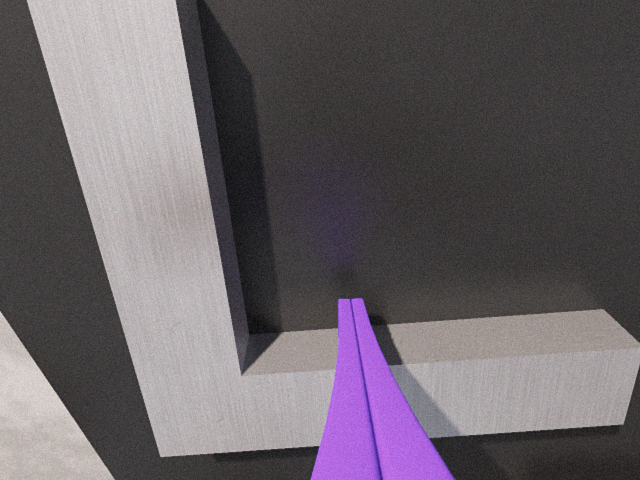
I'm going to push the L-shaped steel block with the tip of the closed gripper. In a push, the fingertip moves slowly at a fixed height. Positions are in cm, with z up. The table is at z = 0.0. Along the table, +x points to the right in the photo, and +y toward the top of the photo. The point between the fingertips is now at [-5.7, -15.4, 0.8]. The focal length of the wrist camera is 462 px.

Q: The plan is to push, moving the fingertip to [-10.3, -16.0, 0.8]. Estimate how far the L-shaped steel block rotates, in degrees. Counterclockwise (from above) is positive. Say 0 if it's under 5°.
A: 0

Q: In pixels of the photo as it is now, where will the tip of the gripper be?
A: [171, 336]

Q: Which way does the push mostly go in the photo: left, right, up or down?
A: left

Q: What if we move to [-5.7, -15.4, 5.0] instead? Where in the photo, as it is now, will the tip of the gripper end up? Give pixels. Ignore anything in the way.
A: [370, 443]

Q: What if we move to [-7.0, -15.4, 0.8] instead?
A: [298, 311]
